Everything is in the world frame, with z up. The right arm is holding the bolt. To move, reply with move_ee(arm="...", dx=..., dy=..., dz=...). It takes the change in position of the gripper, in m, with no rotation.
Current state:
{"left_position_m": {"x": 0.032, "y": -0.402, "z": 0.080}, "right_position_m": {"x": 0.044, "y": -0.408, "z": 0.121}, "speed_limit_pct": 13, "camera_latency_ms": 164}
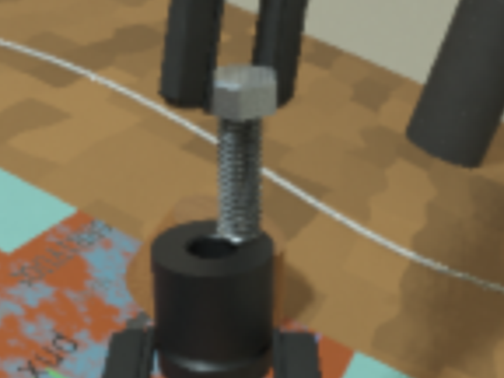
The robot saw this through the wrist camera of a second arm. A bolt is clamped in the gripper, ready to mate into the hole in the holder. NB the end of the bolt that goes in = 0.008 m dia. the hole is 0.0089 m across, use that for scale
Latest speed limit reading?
13%
